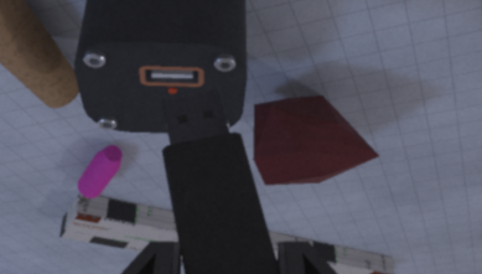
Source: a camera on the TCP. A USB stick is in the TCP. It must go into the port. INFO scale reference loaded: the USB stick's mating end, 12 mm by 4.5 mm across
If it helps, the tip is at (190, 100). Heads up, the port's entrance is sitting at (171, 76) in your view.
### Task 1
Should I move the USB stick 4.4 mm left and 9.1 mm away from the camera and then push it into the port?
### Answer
Not yet. Tilt the USB stick's rear end 13° left, pivoting on its tip. Roll it 3° clockwise, as seen from its rear end. Then make that move, and slide it straight in.
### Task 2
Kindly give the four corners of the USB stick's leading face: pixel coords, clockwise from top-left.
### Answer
(161, 99), (218, 88), (218, 101), (163, 111)
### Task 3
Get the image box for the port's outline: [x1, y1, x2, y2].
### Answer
[144, 69, 198, 83]
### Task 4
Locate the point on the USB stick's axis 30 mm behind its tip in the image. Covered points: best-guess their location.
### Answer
(221, 233)
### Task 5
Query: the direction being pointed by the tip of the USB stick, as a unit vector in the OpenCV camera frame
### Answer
[-0.23, -0.78, 0.59]
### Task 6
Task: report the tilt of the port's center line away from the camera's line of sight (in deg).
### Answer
53°
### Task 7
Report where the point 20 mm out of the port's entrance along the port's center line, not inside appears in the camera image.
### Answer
(166, 151)
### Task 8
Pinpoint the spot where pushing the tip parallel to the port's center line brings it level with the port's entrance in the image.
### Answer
(192, 53)
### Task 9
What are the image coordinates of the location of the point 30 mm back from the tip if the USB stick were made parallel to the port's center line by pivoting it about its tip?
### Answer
(184, 236)
